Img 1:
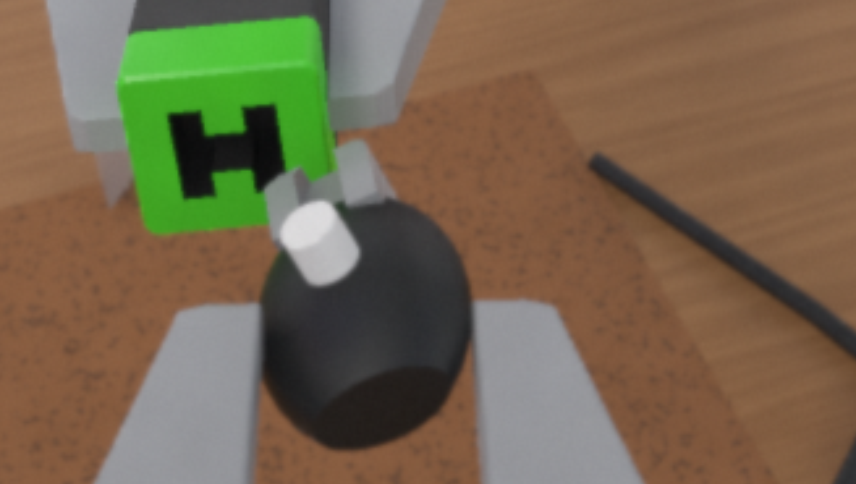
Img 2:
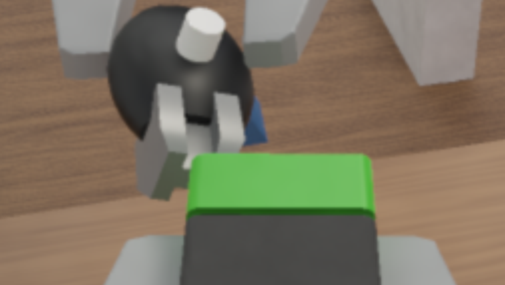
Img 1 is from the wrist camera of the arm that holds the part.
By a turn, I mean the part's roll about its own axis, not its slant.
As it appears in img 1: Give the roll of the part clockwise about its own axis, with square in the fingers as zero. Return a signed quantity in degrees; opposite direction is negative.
-24

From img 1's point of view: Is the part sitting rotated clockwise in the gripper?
No

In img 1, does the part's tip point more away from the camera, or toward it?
Away

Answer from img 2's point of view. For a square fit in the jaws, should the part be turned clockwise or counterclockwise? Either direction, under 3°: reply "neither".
Counterclockwise

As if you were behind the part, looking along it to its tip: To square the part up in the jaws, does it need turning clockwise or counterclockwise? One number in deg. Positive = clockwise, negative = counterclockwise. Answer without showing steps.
24
